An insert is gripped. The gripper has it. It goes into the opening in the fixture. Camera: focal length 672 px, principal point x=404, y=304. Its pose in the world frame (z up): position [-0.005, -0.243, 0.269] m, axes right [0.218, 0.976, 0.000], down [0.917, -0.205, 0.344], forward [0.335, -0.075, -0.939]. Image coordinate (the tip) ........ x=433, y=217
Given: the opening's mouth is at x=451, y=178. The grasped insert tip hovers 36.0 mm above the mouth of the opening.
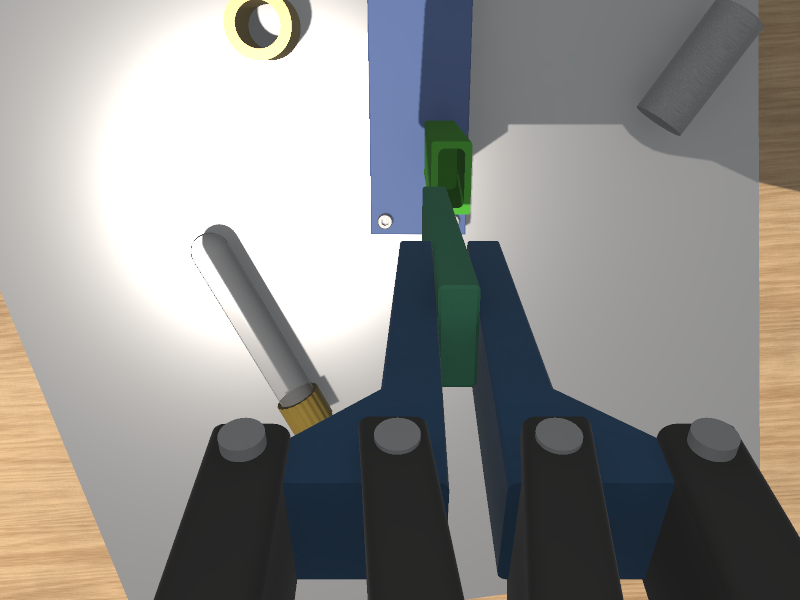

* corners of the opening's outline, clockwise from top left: x=438, y=148, x=465, y=148, x=463, y=208, x=437, y=208
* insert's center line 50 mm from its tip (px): x=447, y=284
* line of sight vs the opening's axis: 10 degrees
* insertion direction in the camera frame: [0.00, -0.34, 0.94]
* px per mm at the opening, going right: 3.5
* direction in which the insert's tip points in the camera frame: [0.00, -0.34, 0.94]
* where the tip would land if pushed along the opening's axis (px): x=428, y=189
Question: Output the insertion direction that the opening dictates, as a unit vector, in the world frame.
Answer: [0.00, 0.00, -1.00]
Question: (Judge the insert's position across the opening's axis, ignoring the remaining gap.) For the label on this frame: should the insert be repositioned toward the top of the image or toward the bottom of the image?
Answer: Top
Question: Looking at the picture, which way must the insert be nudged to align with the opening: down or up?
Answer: Up
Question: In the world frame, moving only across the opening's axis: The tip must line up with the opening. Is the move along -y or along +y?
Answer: +y
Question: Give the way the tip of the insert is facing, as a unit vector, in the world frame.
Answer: [0.00, 0.00, -1.00]
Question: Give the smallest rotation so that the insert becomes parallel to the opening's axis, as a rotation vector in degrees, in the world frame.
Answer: [0, 0, 0]
